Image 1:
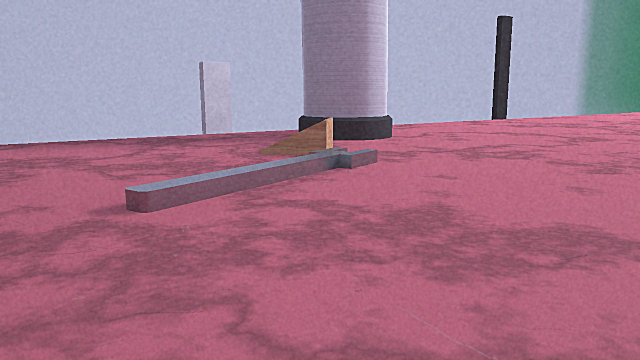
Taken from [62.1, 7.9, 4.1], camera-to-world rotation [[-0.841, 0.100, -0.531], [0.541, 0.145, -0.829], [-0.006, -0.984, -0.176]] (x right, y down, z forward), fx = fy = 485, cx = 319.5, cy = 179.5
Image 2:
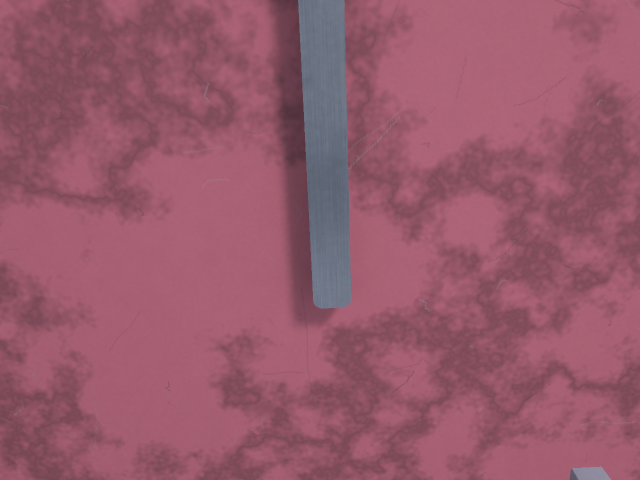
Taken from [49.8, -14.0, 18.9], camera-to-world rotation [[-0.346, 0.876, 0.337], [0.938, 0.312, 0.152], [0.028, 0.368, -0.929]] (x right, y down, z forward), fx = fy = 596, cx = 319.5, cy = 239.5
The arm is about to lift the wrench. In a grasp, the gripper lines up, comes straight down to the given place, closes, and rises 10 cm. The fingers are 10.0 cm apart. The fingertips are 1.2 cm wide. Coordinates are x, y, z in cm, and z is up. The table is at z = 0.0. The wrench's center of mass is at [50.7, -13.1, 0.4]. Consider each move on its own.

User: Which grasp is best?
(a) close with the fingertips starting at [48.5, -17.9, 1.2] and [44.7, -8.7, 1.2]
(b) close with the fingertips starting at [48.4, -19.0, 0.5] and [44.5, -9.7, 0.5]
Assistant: (b)
